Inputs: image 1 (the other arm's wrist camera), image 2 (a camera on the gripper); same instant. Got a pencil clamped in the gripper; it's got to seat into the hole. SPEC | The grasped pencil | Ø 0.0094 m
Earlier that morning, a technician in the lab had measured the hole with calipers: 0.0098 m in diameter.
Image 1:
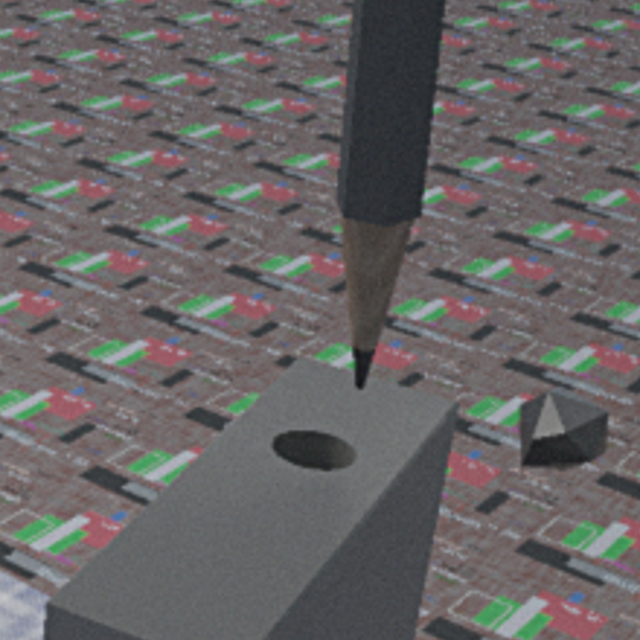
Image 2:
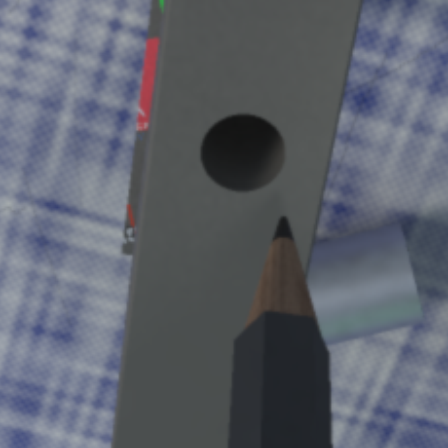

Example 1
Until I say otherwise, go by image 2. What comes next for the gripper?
Tilt the pencil's rear end 3 degrees right and 5 degrees closer to the camera, pivoting on its leading end. Shift the pencil 4.1 mm left and 3.2 mm closer to the camera. Then slide it straight in.
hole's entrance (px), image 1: [314, 449]
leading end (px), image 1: [359, 387]
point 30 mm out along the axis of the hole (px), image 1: [351, 213]
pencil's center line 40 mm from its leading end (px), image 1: [393, 54]
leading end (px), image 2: [283, 219]
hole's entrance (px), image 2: [243, 153]
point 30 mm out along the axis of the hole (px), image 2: [246, 286]
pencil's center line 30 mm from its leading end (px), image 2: [281, 396]
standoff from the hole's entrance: 10.7 mm
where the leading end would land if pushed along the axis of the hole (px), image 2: [280, 176]
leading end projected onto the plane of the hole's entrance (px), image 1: [346, 469]

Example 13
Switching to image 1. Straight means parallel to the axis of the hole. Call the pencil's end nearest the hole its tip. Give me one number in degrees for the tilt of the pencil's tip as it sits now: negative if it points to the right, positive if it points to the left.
-3°

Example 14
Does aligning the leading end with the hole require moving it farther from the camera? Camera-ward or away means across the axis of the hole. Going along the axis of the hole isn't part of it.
yes
